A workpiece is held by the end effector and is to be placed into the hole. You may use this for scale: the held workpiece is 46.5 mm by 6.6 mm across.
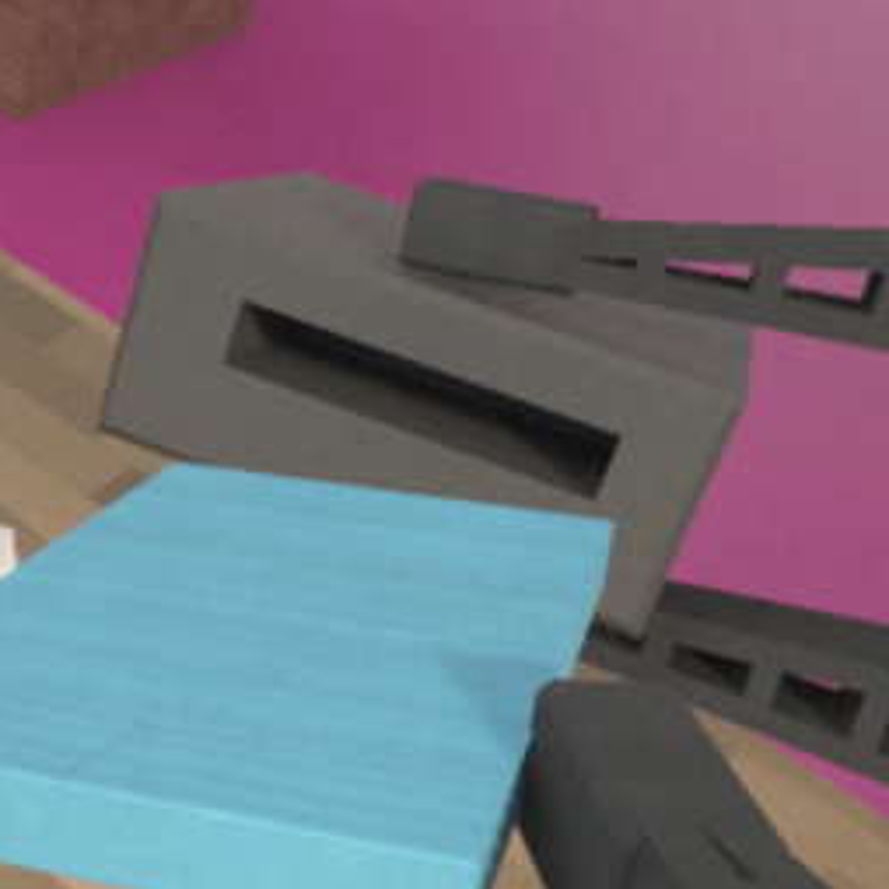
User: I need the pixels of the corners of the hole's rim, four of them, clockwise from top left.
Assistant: (242, 298), (622, 436), (594, 501), (222, 364)
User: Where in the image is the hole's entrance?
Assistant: (416, 399)
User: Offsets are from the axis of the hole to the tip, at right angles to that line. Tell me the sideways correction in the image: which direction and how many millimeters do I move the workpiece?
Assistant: Left, 2.7 mm
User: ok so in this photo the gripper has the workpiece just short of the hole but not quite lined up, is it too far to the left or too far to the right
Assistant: too far to the right
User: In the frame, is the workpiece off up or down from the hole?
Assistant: down
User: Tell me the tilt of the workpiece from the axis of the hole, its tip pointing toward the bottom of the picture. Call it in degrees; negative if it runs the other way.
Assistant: -1
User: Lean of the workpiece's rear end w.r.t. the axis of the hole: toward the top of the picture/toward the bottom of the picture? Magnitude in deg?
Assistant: Down, 1°
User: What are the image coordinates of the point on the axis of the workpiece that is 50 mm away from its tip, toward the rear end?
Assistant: (248, 673)
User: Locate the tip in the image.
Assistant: (383, 521)
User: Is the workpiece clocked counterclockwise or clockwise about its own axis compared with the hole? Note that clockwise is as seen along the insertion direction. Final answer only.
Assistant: Counterclockwise
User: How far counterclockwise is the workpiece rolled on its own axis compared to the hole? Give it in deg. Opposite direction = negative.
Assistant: 13
